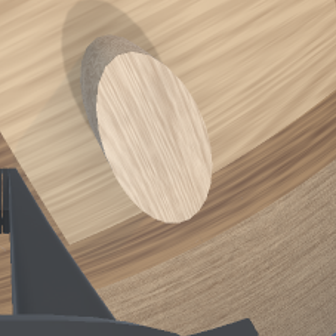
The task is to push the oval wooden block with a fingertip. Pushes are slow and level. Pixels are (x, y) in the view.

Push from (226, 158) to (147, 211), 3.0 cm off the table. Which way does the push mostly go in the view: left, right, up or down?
left

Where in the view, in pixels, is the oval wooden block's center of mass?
(148, 134)

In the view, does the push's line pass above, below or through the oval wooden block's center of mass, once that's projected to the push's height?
Below it

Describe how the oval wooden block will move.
It slides, and turns clockwise by about 35° (seen from above).
